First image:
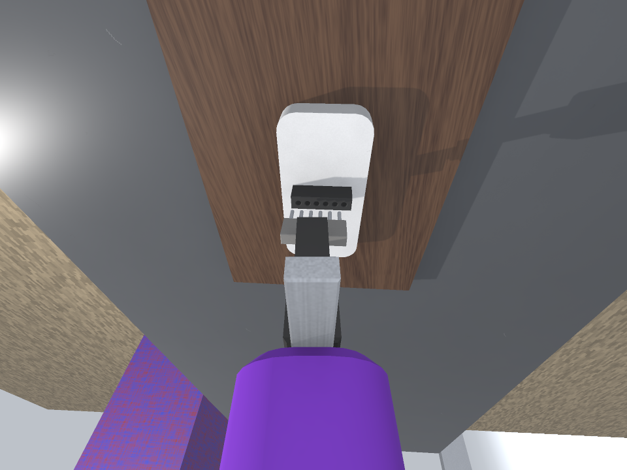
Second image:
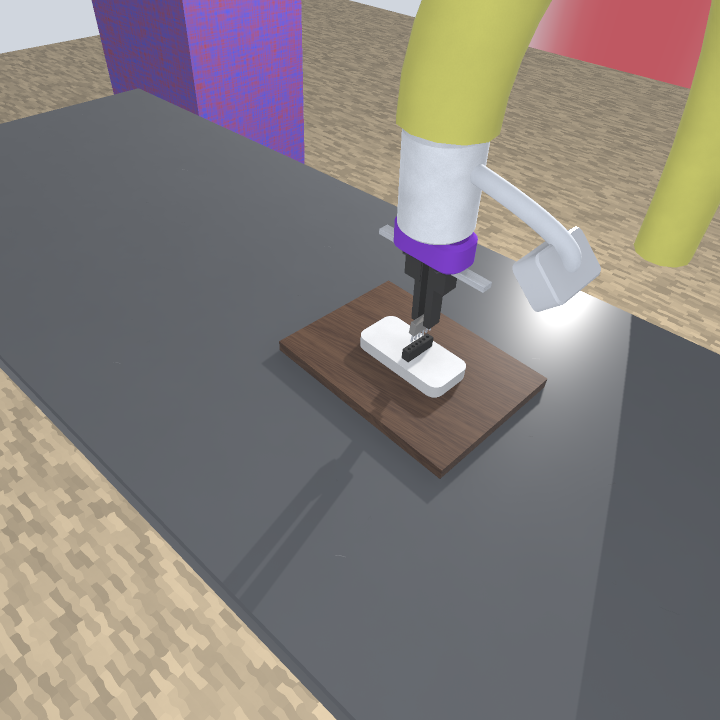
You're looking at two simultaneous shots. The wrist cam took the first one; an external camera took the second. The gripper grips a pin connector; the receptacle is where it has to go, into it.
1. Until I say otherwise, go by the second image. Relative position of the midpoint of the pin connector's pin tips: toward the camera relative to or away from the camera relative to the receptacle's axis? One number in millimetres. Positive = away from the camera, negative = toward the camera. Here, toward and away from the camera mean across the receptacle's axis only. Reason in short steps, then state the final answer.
The second image: leading end at (420, 335), receptacle at (418, 342)
The first image: leading end at (315, 212), receptacle at (321, 204)
Let g be the gap along the axis, d the offset away from the second image's camera, and s the offset to the right in the second image
s ≈ 1.0 mm
In the second image it looks 6.6 mm out along the axis: 0.76 g + 0.66 d = 6.6
In the first image it looks -2.7 mm across the axis (right is positive): -0.8 d - 0.61 s = -2.7
Solving: g = 6.4 mm, d = 2.6 mm
Final answer: +2.6
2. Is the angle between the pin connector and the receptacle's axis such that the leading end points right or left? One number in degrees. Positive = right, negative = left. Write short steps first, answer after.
Leading end at (420, 335)
10 mm back along its center line: (422, 327)
If it were straight, that would be at (421, 327)
The difference has a component of 0.7 px right
At about 1.11 px/mm, that's 0.7 / 1.11 = 0.6 mm
Its rear end leans asin(0.6 / 10) = 3° that way, so its leading end points left
Final answer: -3
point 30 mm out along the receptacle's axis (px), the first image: (318, 241)
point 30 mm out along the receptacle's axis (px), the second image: (422, 317)
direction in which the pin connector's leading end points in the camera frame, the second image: [-0.10, 0.68, 0.73]
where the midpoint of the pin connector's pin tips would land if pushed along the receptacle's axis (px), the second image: (419, 341)
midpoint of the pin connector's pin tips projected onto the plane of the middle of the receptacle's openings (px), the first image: (316, 204)
